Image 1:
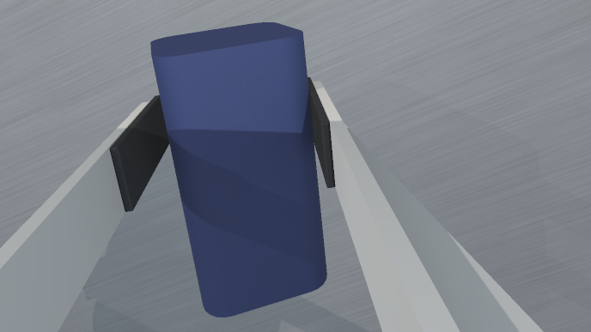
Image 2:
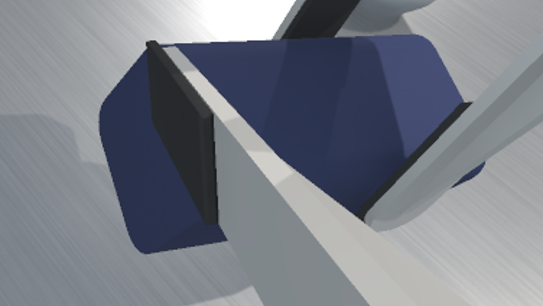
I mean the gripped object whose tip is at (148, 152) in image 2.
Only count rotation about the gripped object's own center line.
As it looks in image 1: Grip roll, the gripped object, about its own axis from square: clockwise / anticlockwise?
anticlockwise
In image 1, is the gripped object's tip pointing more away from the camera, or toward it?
away
